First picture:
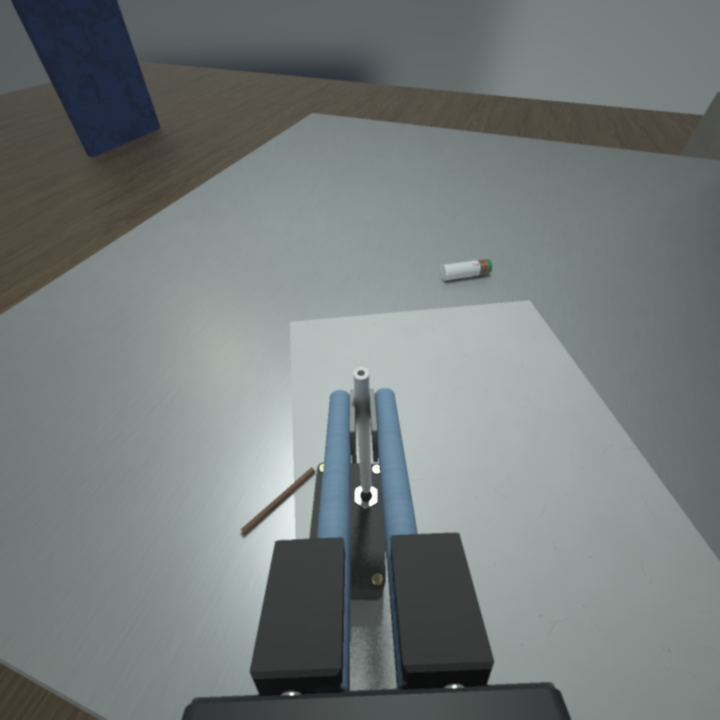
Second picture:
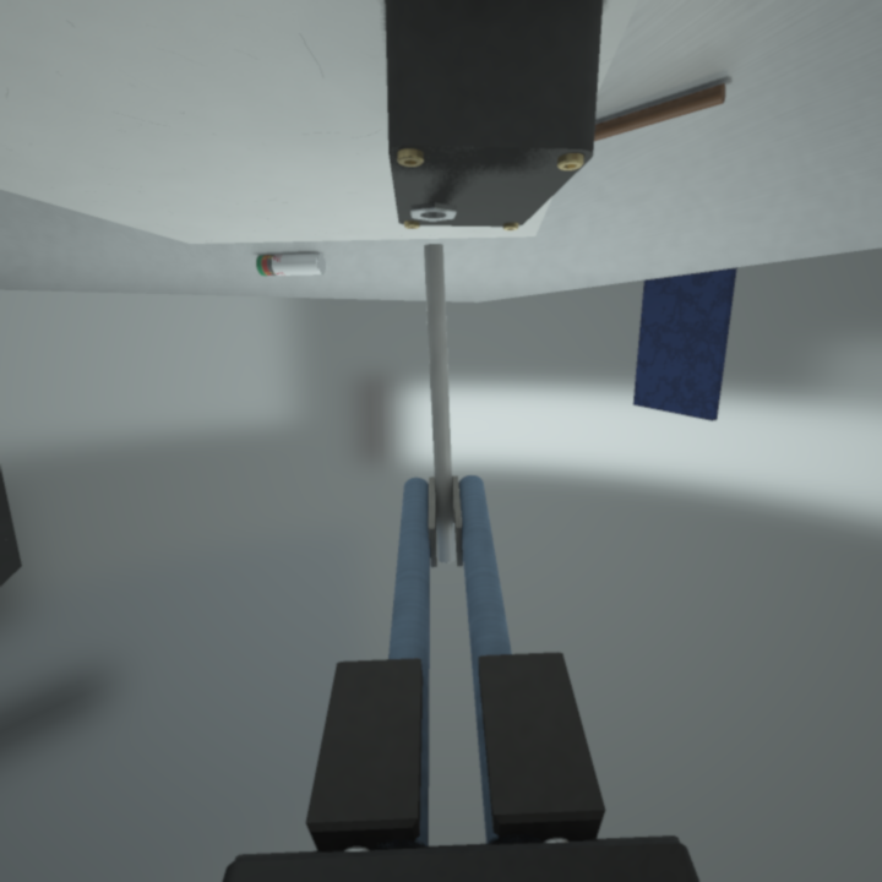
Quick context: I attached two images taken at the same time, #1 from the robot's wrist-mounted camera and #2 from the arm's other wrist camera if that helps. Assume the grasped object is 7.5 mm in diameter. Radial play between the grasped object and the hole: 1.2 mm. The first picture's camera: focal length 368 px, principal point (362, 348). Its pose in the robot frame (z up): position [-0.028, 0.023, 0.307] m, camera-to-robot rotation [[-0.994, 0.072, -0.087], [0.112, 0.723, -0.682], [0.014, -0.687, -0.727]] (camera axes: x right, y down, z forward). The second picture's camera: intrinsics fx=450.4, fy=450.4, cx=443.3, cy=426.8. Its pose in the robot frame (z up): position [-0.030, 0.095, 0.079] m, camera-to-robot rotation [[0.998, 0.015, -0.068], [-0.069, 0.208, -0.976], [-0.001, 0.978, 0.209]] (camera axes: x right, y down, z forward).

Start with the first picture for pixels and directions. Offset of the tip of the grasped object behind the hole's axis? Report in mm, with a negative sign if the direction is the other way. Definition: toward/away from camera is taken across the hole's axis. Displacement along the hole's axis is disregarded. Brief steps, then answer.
The first picture: tip at (366, 487), hole at (366, 495)
The second picture: tip at (433, 245), hole at (433, 215)
Let g be the gap along the axis, d the offset away from the first picture's camera, and s the offset to the right in the first picture
s ≈ -0.1 mm
In the first picture it looks 5.2 mm out along the axis: 0.37 g + 0.93 d = 5.2
In the second picture it looks 10.2 mm out along the axis: 0.97 g + 0.23 d - 0.02 s = 10.2
Solving: g = 10.1 mm, d = 1.6 mm
Final answer: +1.6
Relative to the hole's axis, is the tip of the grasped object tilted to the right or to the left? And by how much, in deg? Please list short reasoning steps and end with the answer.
Tip at (366, 487)
50 mm back along its center line: (364, 454)
If it were straight, that would be at (368, 454)
The difference has a component of 3.4 px to the left
At about 1.62 px/mm, that's 3.4 / 1.62 = 2.1 mm
Its back end leans asin(2.1 / 50) = 2° that way, so its tip points to the right
Final answer: 2 deg right
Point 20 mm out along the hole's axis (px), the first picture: (366, 484)
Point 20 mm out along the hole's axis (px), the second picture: (433, 272)
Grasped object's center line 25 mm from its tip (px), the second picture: (436, 314)
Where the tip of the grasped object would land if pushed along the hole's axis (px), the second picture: (433, 216)
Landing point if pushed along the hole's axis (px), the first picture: (366, 493)
